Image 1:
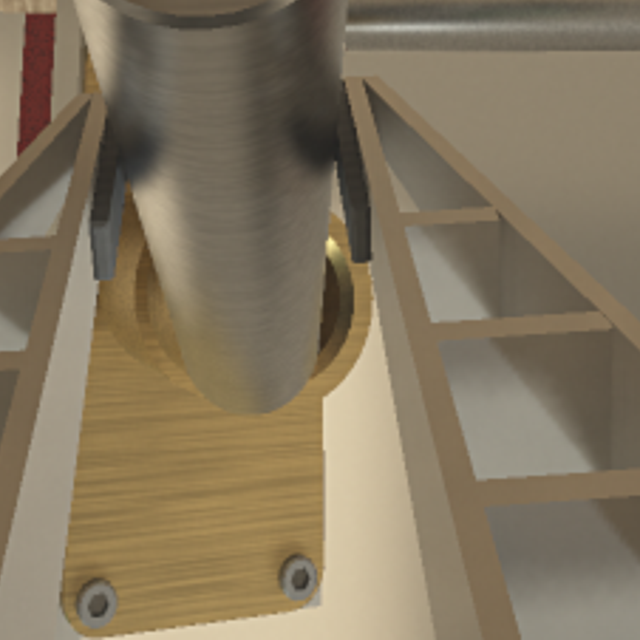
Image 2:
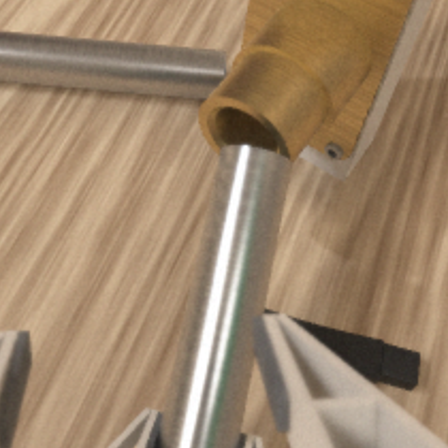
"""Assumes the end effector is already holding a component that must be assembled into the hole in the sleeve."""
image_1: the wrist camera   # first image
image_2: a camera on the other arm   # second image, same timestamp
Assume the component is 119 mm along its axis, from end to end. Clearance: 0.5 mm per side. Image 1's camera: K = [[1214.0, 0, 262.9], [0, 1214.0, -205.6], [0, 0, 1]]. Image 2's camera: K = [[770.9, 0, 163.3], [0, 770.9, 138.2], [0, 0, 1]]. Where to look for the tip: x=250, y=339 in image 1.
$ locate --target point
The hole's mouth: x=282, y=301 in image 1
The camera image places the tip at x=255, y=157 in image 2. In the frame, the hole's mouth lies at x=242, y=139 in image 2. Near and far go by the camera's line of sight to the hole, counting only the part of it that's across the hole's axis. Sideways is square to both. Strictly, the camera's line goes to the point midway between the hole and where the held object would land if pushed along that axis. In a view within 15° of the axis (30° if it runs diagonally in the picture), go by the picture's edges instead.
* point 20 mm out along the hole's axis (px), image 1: x=339, y=319
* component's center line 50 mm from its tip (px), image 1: x=238, y=228
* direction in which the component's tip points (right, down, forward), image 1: [0.02, 0.60, 0.80]
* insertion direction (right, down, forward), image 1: [-0.37, 0.26, 0.90]
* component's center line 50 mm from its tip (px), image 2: x=216, y=348
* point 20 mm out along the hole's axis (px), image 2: x=202, y=188
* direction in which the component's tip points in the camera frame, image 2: [0.23, -0.94, 0.26]
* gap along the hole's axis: 5.7 mm
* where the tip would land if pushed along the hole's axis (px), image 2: x=267, y=143
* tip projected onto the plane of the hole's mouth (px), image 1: x=236, y=334
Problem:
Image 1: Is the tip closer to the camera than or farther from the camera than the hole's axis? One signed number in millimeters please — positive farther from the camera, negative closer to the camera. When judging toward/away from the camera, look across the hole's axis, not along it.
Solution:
-5.5
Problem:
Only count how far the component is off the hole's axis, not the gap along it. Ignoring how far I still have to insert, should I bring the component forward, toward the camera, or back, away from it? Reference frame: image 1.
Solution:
I should bring it back.
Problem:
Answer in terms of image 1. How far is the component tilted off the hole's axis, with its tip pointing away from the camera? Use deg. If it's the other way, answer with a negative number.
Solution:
28
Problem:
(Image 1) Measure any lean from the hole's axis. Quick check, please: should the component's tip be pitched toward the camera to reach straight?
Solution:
Yes
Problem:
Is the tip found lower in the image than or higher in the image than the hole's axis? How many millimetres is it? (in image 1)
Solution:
lower, 6.3 mm
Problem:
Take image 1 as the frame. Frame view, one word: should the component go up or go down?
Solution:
up
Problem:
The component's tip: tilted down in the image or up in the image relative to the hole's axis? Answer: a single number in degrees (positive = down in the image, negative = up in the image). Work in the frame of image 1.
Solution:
12
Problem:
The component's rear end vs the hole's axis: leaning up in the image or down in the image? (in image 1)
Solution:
up
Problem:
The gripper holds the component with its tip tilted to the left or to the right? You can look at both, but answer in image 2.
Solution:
The tip is tilted to the left.
